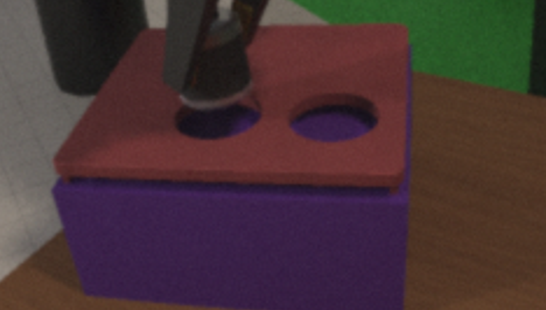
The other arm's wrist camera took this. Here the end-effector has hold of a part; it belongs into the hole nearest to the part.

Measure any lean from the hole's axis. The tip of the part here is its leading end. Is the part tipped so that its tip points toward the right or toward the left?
Its tip points toward the right.

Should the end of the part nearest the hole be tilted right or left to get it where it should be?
left

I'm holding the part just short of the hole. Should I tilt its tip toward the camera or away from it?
Away from the camera.
